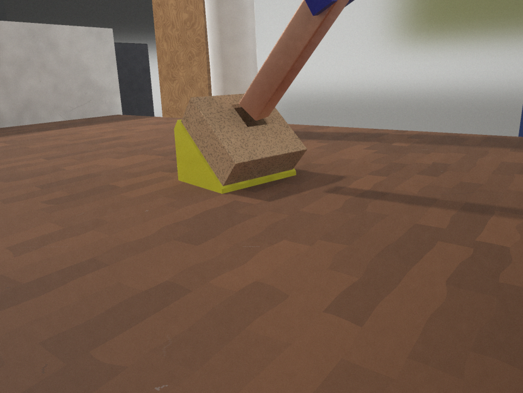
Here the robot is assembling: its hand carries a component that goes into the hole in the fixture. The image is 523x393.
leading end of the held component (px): (253, 109)
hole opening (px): (251, 114)
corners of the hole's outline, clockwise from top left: (234, 106), (254, 104), (268, 122), (248, 125)
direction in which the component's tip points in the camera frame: [-0.50, 0.62, 0.60]
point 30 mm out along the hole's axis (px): (267, 85)
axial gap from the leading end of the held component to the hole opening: 8 mm
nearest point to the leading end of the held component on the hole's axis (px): (255, 106)
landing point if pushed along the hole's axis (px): (249, 117)
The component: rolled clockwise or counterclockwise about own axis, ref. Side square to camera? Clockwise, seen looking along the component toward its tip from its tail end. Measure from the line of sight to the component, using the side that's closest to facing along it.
clockwise
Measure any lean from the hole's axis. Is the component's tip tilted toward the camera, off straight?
Yes.
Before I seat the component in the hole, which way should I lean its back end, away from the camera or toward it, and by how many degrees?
Toward the camera, by 5 degrees.
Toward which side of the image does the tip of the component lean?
Left
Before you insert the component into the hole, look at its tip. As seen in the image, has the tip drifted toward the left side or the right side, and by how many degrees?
The left side, 4 degrees
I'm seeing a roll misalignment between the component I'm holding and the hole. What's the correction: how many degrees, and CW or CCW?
15° CW
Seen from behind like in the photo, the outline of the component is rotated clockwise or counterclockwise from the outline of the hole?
counterclockwise
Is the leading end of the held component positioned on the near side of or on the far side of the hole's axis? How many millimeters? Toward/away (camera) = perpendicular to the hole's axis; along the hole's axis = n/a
near side, 5 mm
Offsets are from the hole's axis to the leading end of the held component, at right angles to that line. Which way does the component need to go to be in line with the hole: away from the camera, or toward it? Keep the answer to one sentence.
It needs to go away from the camera.
